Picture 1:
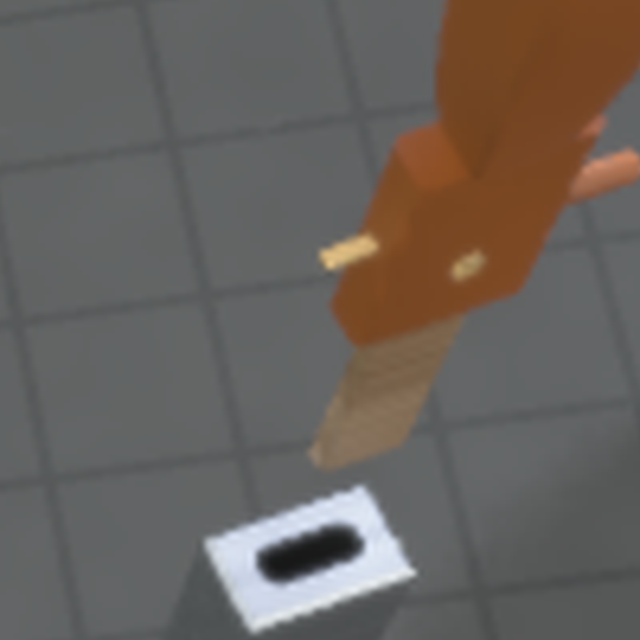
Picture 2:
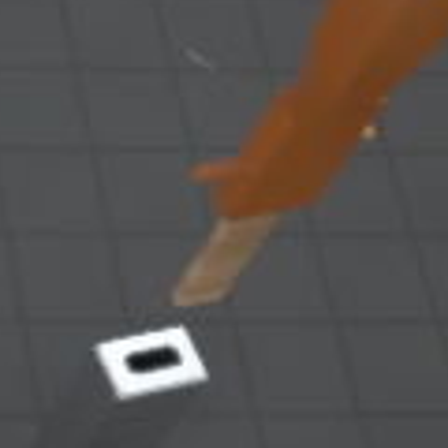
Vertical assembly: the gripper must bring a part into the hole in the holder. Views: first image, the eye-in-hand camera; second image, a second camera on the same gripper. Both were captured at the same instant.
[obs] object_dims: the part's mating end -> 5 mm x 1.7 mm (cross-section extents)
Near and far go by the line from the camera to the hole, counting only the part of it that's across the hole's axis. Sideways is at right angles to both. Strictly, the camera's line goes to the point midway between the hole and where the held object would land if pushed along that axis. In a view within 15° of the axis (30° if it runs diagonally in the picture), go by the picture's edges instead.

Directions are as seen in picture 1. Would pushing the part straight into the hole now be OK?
Yes. It's lined up and straight, so guide it straight in.
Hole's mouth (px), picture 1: [309, 553]
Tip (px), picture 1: [357, 447]
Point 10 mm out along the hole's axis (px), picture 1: [352, 458]
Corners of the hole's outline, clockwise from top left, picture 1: [254, 553], [347, 521], [365, 552], [271, 585]
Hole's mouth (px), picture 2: [153, 359]
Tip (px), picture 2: [196, 296]
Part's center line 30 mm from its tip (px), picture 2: [354, 62]
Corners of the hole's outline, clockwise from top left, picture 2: [123, 356], [173, 344], [182, 363], [132, 374]
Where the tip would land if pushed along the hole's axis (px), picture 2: [152, 361]
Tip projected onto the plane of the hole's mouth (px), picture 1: [310, 549]
